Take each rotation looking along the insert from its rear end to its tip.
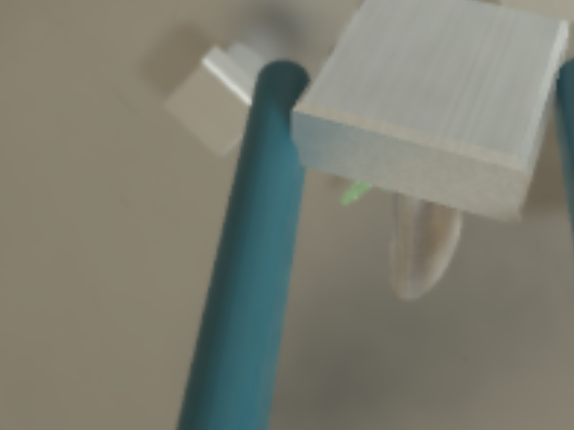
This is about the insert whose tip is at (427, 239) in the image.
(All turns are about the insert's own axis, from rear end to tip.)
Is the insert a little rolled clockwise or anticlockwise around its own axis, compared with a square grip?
clockwise
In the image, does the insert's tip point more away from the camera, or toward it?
away
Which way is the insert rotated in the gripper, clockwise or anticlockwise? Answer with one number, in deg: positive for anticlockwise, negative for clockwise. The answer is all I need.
-17
